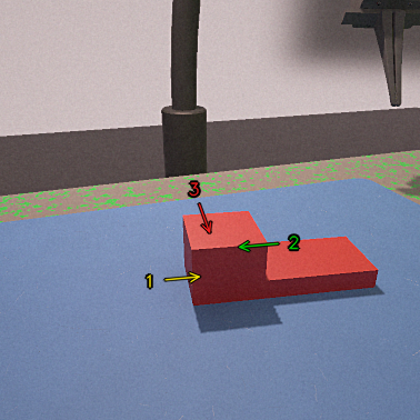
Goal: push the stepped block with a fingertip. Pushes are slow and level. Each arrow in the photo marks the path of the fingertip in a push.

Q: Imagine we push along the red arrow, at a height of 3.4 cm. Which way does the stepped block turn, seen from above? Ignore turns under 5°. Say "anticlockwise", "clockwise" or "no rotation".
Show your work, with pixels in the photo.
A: The push goes from (199, 203) to (209, 232).
In the photo, it goes mostly down.
The center of mass is at (254, 259). Projected to the push's height, it's at (255, 240).
The push's line passes left of the center of mass.
Pushing down, left of the center of mass, turns it counterclockwise.
Answer: anticlockwise
